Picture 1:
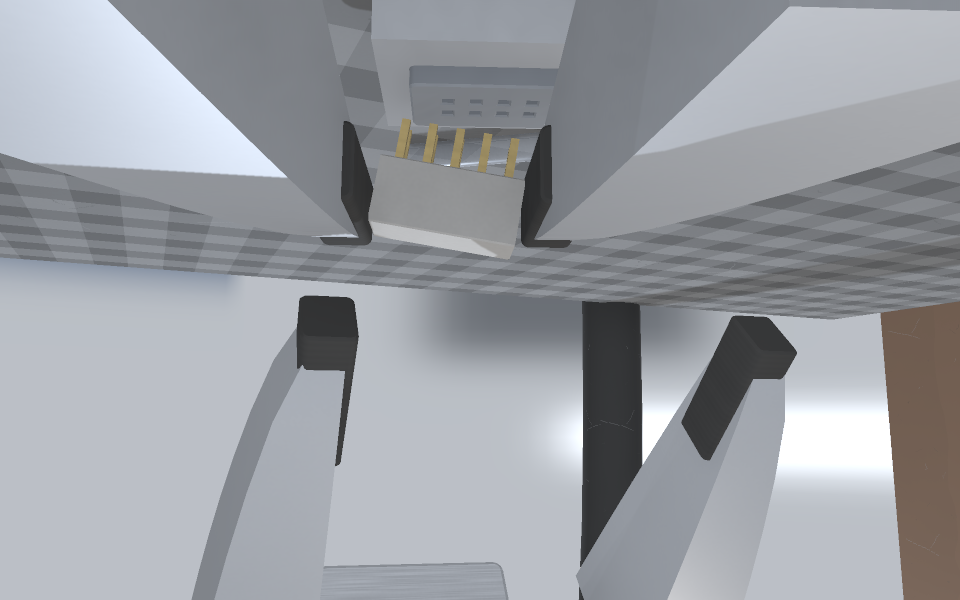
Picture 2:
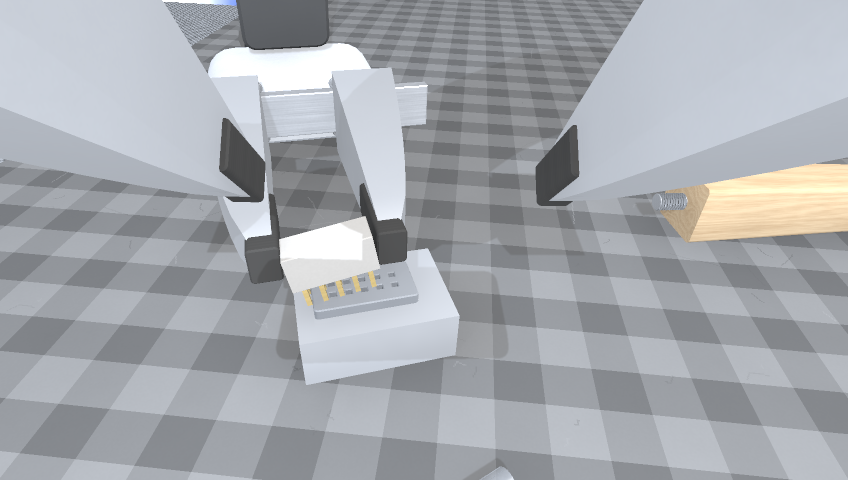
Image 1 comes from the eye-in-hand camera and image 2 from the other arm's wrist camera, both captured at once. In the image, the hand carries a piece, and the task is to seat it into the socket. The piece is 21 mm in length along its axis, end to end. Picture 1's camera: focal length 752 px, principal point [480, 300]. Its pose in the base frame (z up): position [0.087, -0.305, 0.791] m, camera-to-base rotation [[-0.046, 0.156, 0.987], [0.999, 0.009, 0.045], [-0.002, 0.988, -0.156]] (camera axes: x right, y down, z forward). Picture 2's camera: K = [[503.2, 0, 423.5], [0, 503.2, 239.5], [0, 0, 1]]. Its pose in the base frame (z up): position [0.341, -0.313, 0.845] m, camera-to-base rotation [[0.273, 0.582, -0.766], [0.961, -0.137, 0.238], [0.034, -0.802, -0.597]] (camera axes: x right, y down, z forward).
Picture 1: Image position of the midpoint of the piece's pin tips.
[460, 135]

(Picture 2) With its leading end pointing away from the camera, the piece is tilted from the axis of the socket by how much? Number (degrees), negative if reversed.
1

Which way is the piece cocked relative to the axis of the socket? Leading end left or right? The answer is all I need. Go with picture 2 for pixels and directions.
right

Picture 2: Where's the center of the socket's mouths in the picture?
[362, 283]

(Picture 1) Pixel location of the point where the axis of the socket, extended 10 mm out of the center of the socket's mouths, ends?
[502, 161]

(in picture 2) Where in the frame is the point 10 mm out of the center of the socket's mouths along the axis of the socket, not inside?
[361, 260]

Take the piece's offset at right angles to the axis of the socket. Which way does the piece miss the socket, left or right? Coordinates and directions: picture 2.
left

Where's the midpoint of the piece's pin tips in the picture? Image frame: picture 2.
[341, 289]

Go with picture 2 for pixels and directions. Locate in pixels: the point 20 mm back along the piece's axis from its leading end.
[325, 239]

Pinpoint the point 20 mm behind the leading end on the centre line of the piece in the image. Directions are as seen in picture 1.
[441, 237]

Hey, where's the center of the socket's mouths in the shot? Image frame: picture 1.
[502, 108]

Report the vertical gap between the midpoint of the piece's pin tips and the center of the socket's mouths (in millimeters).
3 mm

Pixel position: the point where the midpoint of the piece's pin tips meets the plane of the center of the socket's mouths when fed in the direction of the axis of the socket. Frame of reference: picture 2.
[341, 297]

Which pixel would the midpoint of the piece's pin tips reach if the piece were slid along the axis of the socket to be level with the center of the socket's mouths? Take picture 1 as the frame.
[460, 118]

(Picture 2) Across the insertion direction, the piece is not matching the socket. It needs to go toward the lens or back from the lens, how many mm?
Back from the lens, 5 mm.

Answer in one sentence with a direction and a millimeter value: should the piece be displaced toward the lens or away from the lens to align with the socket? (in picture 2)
It should be displaced 5 mm away from the lens.

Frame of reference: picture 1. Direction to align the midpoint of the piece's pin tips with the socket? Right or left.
right

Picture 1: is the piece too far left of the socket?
yes
